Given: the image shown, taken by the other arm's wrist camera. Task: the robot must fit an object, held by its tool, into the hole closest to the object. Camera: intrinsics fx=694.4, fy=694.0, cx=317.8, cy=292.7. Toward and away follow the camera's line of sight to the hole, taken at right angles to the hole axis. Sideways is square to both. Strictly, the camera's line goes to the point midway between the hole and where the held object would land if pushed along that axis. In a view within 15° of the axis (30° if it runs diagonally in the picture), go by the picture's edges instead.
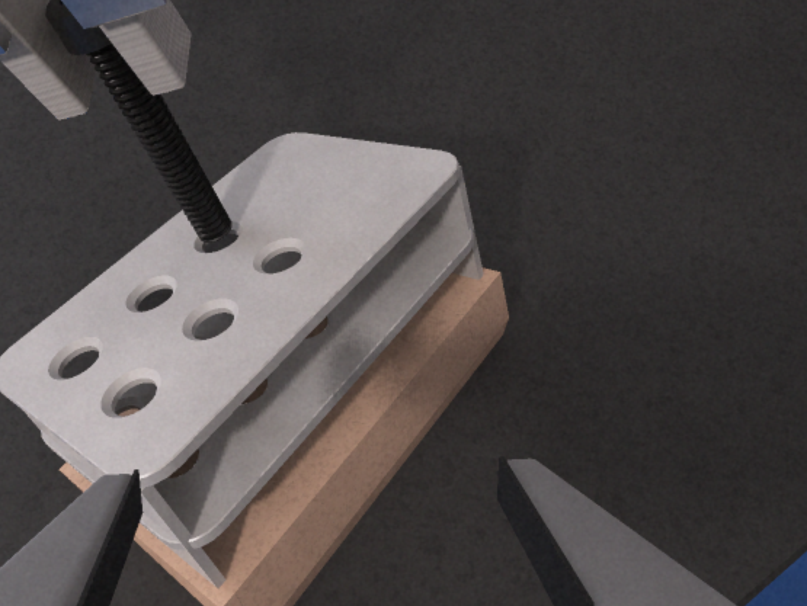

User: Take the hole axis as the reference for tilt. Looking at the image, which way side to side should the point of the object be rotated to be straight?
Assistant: Left
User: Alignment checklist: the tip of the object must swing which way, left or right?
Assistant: left
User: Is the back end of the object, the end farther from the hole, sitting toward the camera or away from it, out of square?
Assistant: Toward the camera
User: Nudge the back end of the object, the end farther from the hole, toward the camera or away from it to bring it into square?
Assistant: Away from it
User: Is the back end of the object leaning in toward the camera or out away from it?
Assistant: toward
